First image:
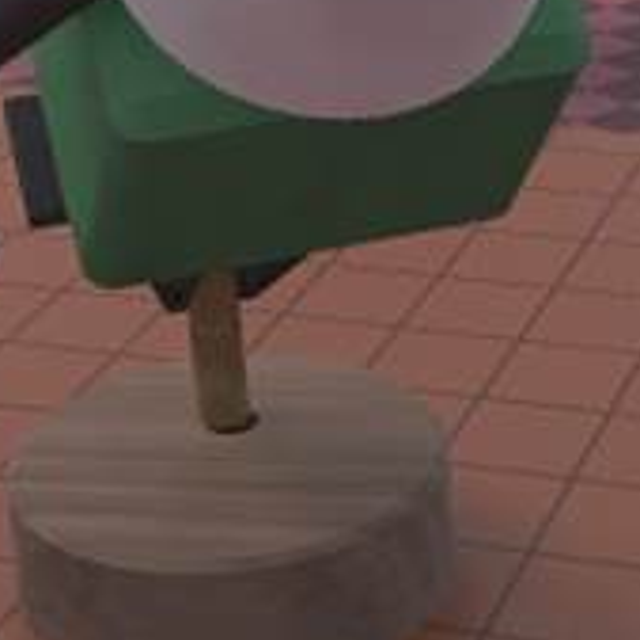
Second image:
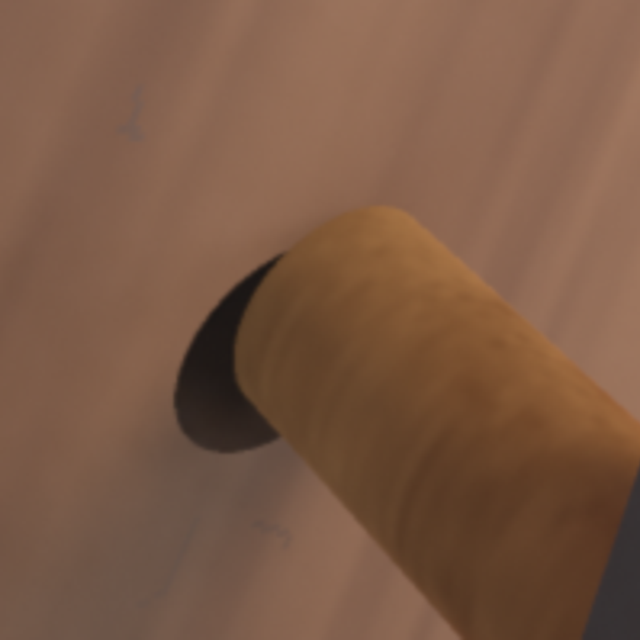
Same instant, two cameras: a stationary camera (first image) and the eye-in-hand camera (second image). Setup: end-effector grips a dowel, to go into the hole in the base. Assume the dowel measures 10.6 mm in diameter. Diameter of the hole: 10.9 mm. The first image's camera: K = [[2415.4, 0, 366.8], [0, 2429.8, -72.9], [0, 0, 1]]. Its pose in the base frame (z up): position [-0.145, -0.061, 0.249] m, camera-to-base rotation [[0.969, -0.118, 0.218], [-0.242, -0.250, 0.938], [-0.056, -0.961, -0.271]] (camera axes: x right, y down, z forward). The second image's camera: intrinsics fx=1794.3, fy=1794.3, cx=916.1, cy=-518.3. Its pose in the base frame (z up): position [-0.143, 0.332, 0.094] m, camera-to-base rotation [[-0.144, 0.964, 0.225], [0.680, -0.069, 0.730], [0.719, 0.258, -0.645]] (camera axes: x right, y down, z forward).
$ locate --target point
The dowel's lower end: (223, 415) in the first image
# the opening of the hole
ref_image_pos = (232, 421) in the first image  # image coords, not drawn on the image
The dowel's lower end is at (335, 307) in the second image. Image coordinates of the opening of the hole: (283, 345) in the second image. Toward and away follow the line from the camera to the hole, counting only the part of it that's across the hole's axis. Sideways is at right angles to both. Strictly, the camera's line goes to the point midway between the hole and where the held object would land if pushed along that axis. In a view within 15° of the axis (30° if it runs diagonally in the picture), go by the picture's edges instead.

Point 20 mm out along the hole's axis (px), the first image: (224, 329)
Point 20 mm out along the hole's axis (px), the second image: (519, 618)
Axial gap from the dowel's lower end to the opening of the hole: 0.3 mm
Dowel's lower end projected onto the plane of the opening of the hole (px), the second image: (332, 304)
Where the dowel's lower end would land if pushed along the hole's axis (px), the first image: (224, 417)
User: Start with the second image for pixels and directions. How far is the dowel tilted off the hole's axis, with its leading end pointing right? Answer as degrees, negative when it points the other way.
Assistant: -1
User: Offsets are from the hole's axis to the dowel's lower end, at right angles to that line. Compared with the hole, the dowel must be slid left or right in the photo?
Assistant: Left
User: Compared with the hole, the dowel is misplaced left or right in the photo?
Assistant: Right
